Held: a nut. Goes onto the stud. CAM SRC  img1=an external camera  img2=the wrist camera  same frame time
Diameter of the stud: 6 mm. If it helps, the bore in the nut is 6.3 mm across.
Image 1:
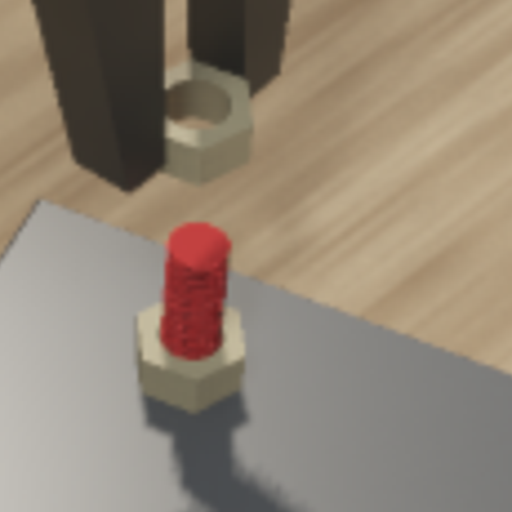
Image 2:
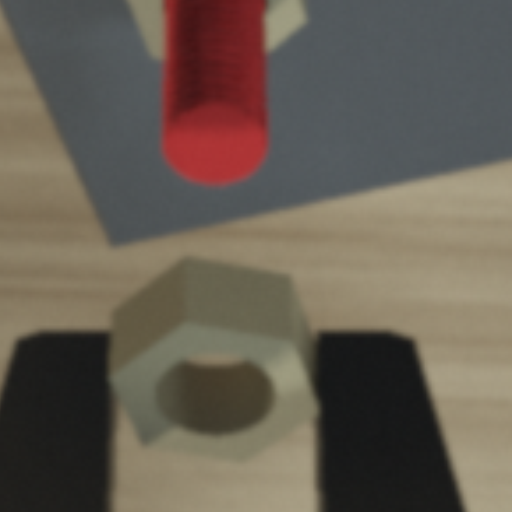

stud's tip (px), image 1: [199, 244]
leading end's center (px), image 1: [192, 143]
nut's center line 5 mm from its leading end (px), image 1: [196, 104]
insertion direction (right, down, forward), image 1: [0.02, 0.69, 0.72]
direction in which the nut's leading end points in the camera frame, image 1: [0.02, 0.69, 0.72]
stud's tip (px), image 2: [215, 147]
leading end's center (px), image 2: [215, 324]
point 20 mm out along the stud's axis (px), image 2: [215, 413]
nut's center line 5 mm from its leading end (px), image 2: [215, 394]
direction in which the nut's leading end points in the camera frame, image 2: [0.00, -0.77, 0.64]
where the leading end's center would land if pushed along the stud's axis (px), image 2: [215, 169]
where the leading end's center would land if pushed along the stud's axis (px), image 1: [185, 234]
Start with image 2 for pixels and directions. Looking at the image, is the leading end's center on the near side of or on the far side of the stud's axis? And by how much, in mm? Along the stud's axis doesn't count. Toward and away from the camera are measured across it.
far side, 2 mm
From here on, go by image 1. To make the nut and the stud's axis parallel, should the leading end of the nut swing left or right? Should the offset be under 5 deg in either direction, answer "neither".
neither
